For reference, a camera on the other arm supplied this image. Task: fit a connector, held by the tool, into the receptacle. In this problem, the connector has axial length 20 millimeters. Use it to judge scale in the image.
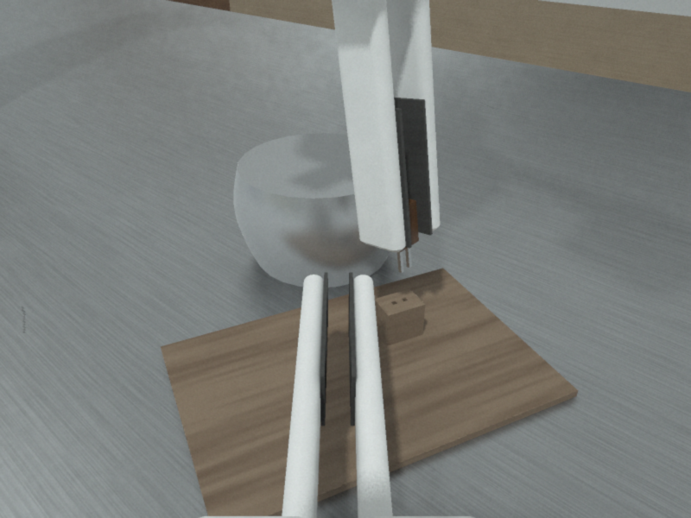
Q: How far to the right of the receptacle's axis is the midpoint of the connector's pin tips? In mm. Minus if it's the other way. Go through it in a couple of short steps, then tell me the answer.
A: Tip at x=405, y=269, receptacle at x=399, y=300
Gap along the axis ≈ 11.2 mm
Pushed straight in, it lands at x=403, y=301
Its miss has a component of 3.9 px to the right
Scale that way ≈ 3.48 px/mm
Offset = 3.9 / 3.48 = 1.1 mm
So: +1.1
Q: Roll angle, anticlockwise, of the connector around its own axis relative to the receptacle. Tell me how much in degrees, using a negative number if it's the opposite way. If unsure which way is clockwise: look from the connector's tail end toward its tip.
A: +21
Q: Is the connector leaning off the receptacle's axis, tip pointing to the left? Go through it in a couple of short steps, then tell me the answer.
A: Tip at x=405, y=269
10 mm back along its center line: x=402, y=236
If it were straight, that would be at x=407, y=238
The difference has a component of 4.5 px to the left
At about 3.73 px/mm, that's 4.5 / 3.73 = 1.2 mm
Its tail end leans asin(1.2 / 10) = 7° that way, so its tip points to the right
So: No
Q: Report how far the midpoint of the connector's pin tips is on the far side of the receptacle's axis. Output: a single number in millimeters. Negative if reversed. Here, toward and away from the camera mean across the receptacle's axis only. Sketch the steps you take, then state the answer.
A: Tip at x=405, y=269, receptacle at x=399, y=300
Gap along the axis ≈ 11.2 mm
Pushed straight in, it lands at x=403, y=301
Its miss has a component of 0.4 px nearer to the camera
Scale that way ≈ 2.07 px/mm
Offset = 0.4 / 2.07 = 0.2 mm
So: -0.2
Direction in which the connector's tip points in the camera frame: [0.12, 0.89, 0.45]
